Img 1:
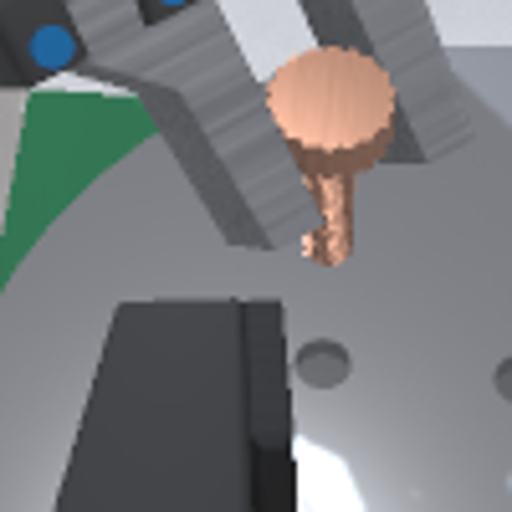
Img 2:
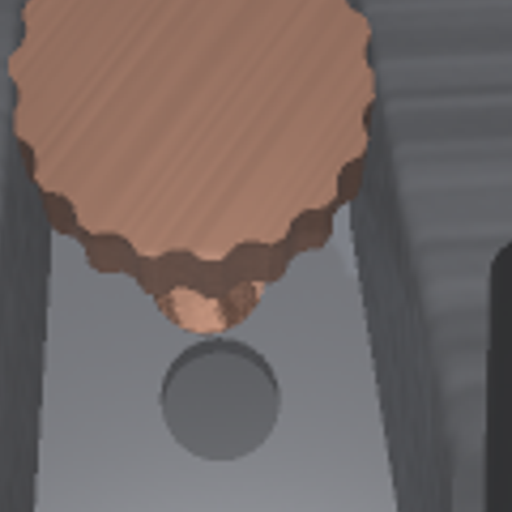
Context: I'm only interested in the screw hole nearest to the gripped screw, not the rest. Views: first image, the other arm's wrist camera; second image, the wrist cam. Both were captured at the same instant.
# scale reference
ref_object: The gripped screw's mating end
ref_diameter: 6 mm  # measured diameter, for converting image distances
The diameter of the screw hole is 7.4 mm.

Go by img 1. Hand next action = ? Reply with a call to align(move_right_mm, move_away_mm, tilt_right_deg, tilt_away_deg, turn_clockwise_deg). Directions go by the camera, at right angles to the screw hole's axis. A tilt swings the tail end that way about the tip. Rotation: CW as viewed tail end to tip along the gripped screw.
align(-0.5, -0.2, 0, 0, 0)
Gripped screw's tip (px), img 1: (328, 246)
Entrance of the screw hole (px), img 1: (322, 363)
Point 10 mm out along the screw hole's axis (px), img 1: (323, 325)
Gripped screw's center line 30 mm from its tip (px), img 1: (331, 100)
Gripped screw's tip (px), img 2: (206, 277)
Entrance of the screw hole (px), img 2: (220, 398)
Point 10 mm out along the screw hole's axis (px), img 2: (219, 362)
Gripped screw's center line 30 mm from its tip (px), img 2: (192, 80)
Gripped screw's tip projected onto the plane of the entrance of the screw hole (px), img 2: (211, 397)
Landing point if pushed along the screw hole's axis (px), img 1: (326, 362)
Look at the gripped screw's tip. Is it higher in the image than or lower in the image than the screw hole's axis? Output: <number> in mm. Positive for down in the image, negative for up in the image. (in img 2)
-0.1
